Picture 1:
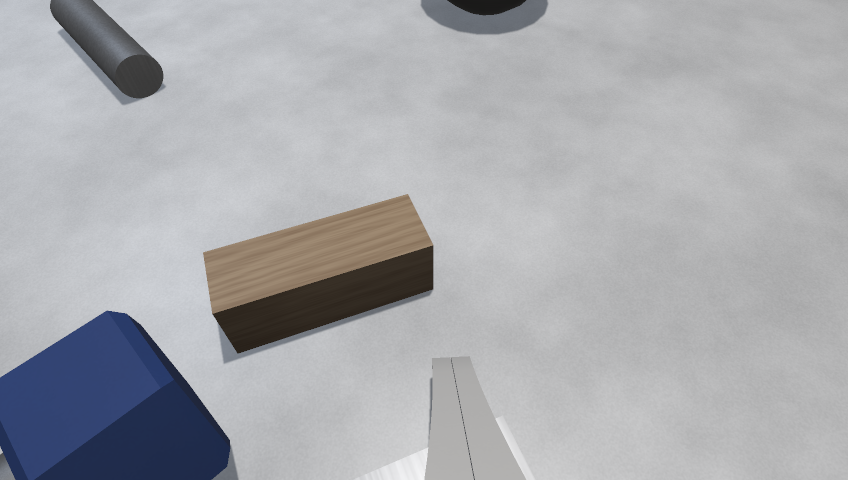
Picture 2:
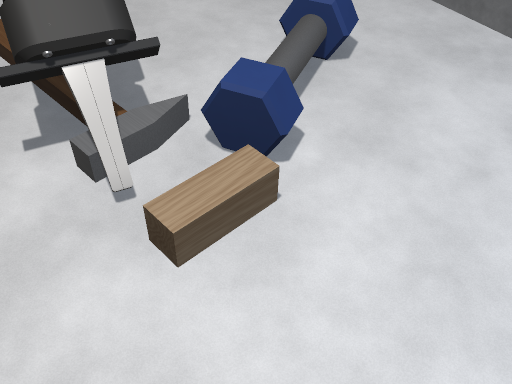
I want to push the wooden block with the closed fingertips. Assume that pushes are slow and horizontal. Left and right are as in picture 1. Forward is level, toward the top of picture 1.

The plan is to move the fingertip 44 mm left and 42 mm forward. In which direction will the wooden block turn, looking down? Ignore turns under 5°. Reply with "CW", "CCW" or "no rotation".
CCW
